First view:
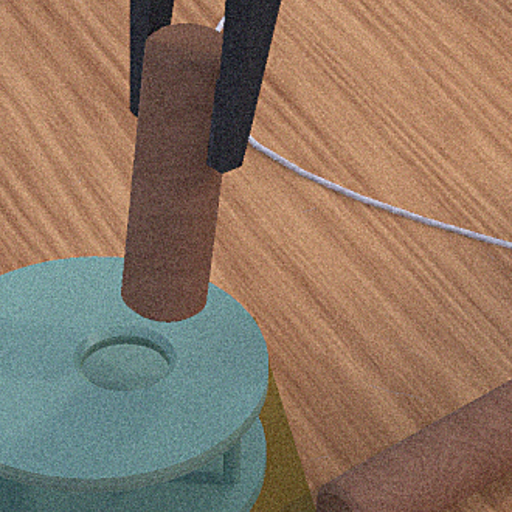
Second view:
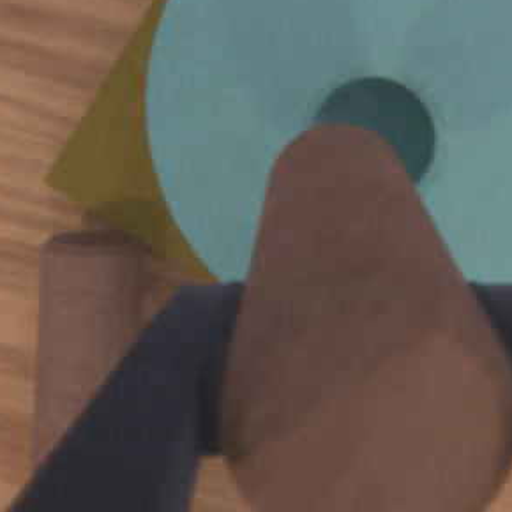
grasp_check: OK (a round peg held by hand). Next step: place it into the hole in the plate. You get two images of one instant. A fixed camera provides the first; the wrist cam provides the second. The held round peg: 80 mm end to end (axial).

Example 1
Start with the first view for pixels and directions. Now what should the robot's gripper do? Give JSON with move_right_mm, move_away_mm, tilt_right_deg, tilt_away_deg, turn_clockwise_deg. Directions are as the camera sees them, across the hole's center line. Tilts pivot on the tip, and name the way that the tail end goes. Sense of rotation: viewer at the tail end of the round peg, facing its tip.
{"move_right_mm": -10.7, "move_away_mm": 1.8, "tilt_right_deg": -6, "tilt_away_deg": -3, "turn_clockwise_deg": 0}
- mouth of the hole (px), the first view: (125, 358)
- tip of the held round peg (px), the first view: (163, 301)
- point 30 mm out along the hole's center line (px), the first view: (123, 272)
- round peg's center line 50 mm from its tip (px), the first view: (180, 143)
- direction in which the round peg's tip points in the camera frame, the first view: [-0.12, 0.79, 0.60]
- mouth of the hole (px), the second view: (374, 140)
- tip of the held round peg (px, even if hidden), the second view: (337, 190)
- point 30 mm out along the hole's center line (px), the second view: (392, 152)
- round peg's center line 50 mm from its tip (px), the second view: (352, 295)
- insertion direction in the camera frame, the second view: [-0.02, -0.02, 1.00]
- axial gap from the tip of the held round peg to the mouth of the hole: 21 mm
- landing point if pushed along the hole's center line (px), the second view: (331, 177)
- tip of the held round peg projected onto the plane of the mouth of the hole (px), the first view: (163, 361)
